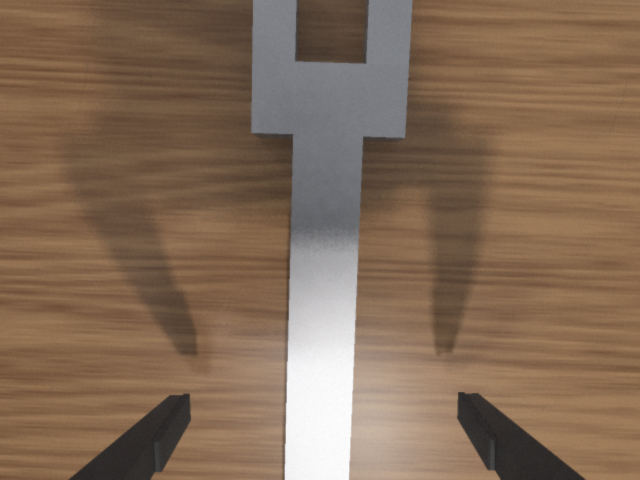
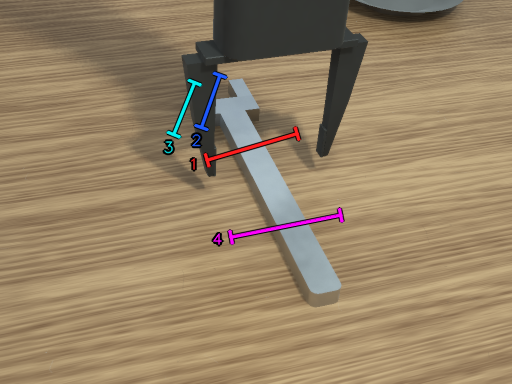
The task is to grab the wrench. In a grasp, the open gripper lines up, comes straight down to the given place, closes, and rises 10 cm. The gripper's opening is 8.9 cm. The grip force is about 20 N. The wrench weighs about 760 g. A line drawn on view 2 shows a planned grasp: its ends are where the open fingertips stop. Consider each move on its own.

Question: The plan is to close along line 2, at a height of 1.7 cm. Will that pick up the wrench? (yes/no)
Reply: no

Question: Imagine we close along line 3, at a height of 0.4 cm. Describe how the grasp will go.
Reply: It slips out as the fingers close.
